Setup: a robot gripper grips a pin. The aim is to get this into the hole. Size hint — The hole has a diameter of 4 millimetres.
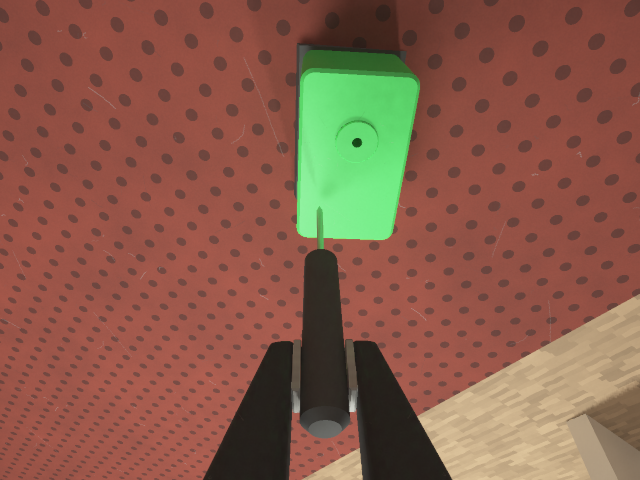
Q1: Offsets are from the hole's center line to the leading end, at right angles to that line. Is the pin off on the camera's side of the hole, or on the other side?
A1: the other side

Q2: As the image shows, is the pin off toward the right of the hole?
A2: No

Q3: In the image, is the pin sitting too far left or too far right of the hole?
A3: Left

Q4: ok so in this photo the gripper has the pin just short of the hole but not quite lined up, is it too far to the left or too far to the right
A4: too far to the left
